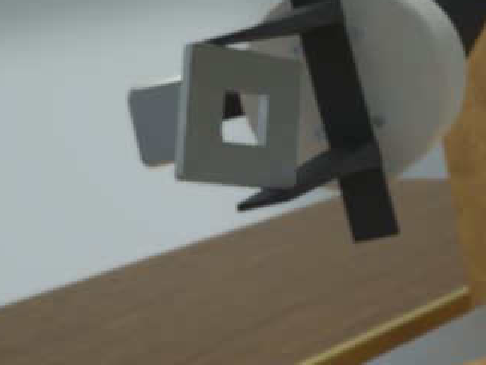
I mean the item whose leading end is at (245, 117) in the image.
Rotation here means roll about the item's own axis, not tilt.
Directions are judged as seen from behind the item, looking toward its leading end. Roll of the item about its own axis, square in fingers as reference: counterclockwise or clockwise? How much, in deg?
19° counterclockwise
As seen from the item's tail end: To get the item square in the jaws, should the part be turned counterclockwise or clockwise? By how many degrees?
19° clockwise
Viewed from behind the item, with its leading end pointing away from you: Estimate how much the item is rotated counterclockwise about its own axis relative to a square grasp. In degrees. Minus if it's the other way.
19
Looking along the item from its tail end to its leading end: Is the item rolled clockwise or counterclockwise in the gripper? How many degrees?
19° counterclockwise
